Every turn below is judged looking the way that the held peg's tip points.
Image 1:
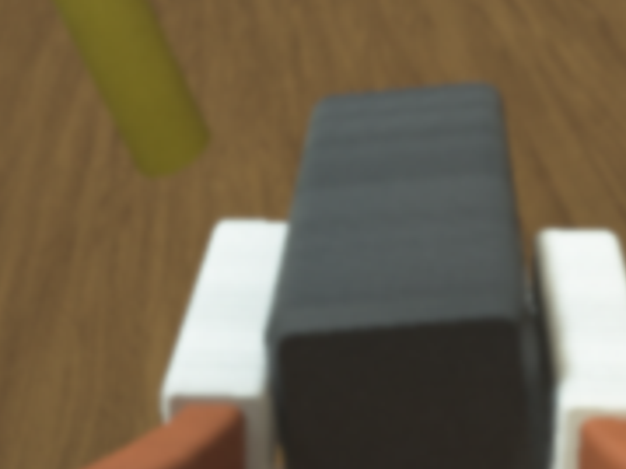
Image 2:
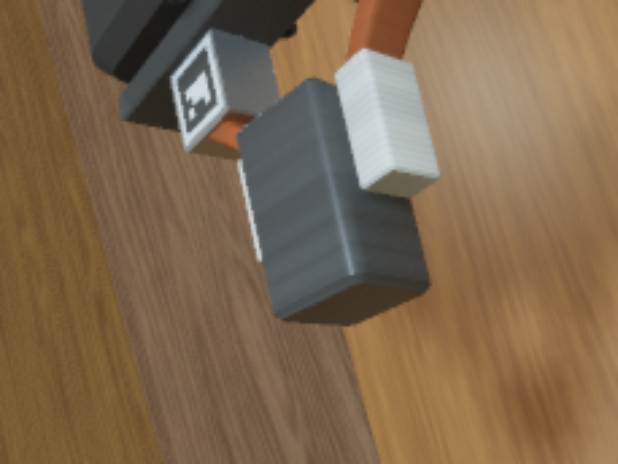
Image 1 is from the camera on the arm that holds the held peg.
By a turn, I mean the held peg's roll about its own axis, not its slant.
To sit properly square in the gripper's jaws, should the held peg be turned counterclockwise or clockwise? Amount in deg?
clockwise, 7 deg
